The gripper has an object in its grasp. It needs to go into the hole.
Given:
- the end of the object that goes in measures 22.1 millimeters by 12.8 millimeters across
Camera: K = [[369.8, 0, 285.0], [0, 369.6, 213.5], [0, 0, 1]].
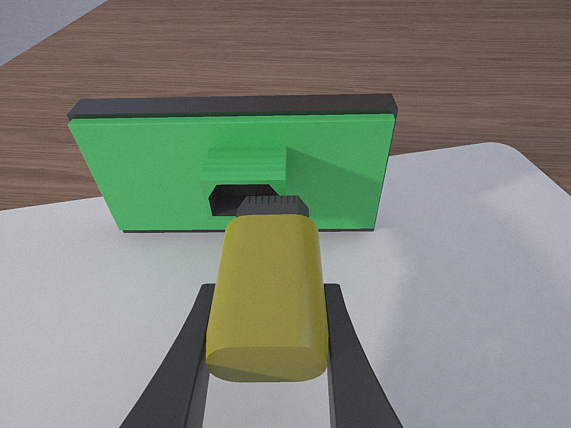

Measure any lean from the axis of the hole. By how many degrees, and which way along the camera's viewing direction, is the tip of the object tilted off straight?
4° away from the camera

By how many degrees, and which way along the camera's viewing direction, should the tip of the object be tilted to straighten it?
4° toward the camera

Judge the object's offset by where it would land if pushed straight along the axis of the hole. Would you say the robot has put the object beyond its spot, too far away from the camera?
Yes

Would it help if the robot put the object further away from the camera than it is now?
No

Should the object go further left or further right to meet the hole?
left

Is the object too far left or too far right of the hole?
right
